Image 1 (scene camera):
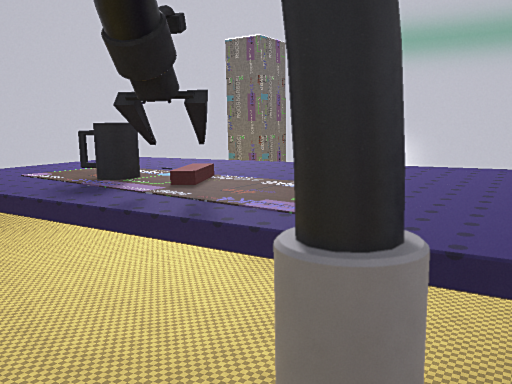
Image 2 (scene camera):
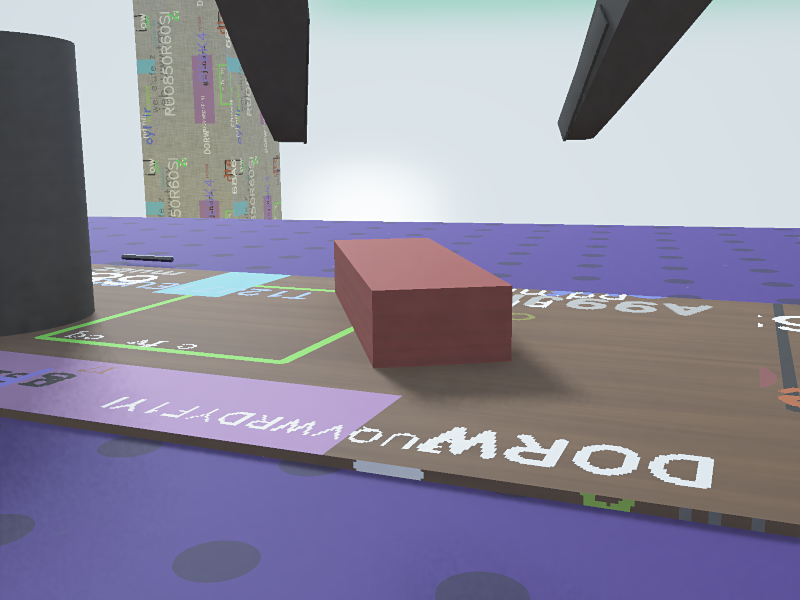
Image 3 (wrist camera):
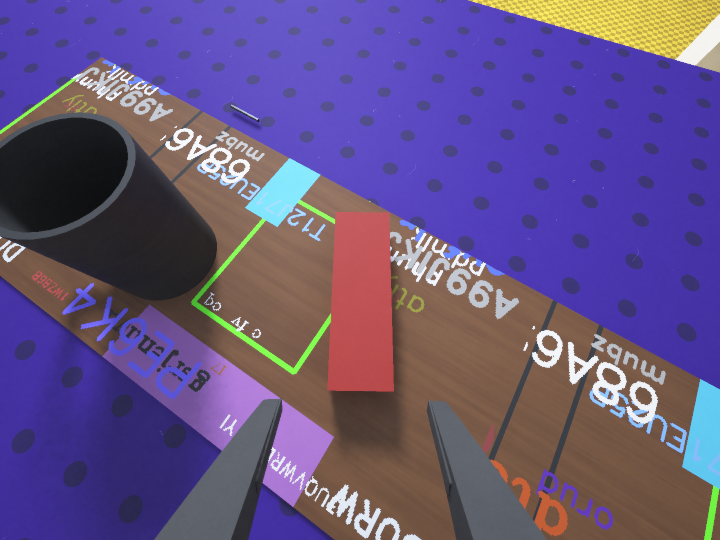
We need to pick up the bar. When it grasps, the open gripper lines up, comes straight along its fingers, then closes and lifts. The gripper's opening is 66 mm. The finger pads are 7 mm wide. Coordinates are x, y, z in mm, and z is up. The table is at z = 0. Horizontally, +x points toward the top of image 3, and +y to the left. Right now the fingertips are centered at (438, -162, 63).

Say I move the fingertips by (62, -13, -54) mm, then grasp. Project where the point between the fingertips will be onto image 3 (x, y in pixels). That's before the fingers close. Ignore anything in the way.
(373, 304)

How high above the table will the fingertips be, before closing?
9 mm

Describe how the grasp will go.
It's held firmly, and lifts cleanly.

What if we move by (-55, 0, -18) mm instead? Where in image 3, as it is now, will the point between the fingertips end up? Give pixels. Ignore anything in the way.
(354, 538)

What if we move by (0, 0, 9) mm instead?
(354, 405)

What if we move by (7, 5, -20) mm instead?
(344, 387)
